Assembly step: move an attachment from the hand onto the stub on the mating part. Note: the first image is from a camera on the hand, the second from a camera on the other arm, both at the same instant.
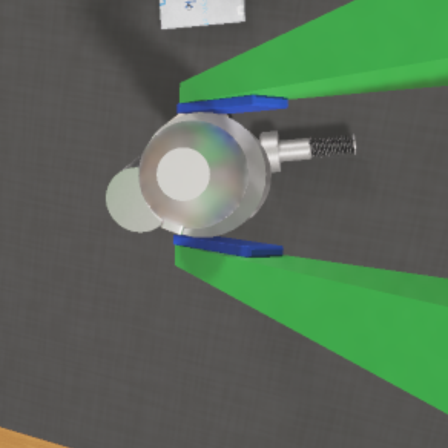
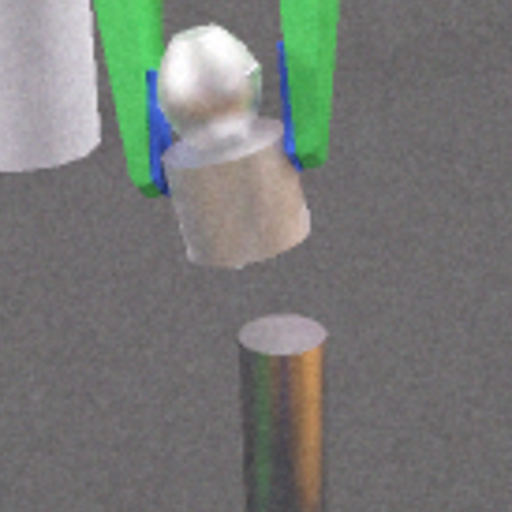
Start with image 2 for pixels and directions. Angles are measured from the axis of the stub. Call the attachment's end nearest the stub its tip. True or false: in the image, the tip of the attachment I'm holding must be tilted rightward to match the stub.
False
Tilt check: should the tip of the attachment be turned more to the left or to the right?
left
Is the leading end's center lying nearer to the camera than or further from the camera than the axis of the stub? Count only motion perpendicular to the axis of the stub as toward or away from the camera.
further
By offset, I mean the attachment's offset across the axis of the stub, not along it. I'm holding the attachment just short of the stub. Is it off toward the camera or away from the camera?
It's off away from the camera.
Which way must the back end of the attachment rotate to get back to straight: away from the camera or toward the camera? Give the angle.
Toward the camera, 2°
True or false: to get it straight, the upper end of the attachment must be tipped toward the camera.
True
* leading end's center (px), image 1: (214, 175)
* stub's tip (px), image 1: (138, 200)
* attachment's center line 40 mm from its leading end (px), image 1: (183, 174)
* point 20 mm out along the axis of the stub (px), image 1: (117, 222)
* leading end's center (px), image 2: (249, 241)
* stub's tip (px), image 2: (282, 334)
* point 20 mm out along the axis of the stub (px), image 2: (280, 231)
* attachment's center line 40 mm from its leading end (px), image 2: (196, 37)
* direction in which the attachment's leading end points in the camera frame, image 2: [0.27, 0.87, 0.42]
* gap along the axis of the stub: 9.6 mm
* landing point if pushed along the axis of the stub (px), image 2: (250, 288)
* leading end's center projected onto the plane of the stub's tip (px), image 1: (219, 166)
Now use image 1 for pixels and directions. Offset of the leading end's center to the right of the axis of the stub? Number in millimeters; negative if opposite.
+18.8
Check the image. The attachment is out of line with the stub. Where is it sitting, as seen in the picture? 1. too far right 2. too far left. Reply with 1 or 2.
1
